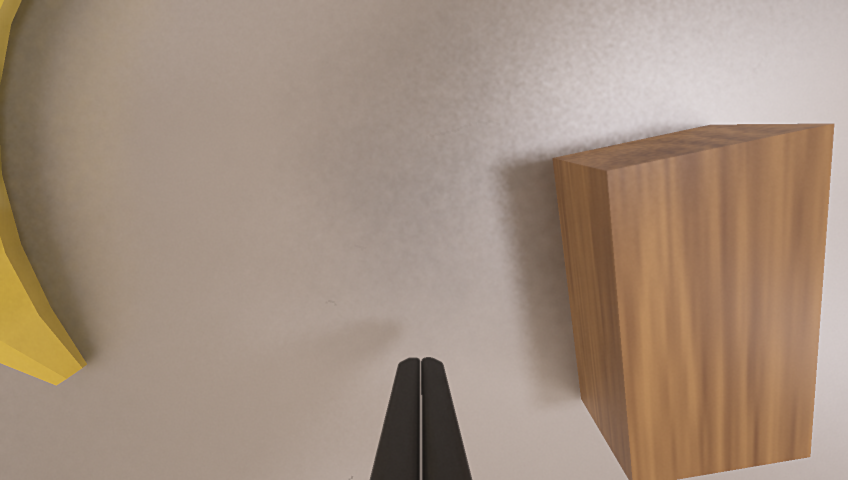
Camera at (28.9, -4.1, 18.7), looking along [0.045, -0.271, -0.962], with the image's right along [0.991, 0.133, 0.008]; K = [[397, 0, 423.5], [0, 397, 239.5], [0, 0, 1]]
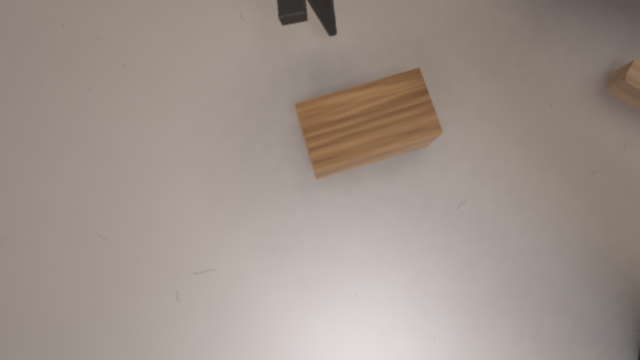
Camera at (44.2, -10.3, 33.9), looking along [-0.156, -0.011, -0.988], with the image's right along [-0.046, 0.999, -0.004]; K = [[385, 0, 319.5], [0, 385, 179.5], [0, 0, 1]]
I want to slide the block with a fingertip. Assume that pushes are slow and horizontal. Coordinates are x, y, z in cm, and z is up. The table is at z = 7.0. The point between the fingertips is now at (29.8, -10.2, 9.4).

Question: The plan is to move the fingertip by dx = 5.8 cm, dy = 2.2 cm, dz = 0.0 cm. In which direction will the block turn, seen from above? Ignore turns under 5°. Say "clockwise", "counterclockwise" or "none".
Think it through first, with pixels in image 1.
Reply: The push goes from (420, 364) to (653, 315).
In image 1, it goes mostly right.
The center of mass is at (673, 298). Projected to the push's height, it's at (688, 308).
The push's line passes through the center of mass.
Pushing right, through the center of mass, slides it with almost no turn.
Answer: none

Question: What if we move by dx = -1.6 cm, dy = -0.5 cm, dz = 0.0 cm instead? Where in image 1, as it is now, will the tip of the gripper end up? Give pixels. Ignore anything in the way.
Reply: (357, 372)

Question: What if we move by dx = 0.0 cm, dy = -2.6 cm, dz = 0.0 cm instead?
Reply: (408, 442)

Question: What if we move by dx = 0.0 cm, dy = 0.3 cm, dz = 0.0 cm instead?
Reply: (422, 355)
